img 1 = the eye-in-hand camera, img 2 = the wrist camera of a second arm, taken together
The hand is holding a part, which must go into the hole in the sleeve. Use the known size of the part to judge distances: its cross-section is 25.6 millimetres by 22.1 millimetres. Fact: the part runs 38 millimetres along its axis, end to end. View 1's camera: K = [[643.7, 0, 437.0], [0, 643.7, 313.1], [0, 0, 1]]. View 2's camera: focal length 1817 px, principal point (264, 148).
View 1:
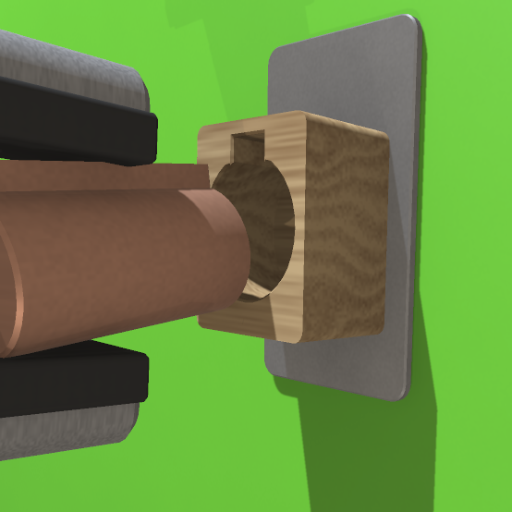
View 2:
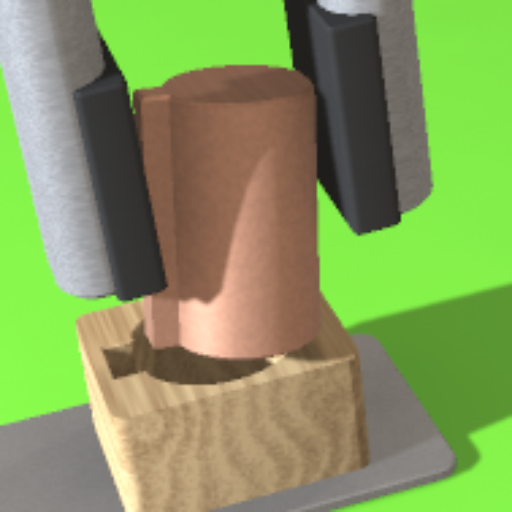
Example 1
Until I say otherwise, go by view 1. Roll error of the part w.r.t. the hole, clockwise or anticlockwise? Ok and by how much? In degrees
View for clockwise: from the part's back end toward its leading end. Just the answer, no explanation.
0.0°

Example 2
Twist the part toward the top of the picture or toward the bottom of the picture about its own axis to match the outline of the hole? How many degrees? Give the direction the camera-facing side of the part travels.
0.0°

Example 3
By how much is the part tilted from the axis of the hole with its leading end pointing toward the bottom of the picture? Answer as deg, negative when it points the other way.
-7.0

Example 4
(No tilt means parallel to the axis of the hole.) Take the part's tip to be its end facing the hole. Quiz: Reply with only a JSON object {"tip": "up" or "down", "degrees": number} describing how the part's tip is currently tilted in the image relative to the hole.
{"tip": "up", "degrees": 7.0}

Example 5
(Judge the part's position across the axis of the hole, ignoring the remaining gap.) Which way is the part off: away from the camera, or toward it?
away

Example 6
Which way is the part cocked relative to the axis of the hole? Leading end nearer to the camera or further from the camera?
further

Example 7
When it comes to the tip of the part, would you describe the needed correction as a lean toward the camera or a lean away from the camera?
Toward
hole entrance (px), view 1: (246, 228)
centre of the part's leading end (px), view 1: (207, 249)
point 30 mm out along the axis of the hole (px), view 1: (62, 215)
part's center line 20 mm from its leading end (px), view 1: (101, 261)
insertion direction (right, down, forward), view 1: [0.61, -0.05, 0.79]
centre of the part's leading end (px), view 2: (246, 331)
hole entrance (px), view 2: (212, 335)
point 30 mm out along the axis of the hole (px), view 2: (187, 160)
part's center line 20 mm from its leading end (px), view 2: (241, 203)
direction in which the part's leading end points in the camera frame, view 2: [0.03, 0.96, 0.29]
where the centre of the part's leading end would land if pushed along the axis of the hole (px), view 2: (248, 351)
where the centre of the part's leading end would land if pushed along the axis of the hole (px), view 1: (224, 249)

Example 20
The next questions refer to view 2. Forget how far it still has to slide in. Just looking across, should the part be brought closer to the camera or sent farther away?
farther away

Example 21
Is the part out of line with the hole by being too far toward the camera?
Yes
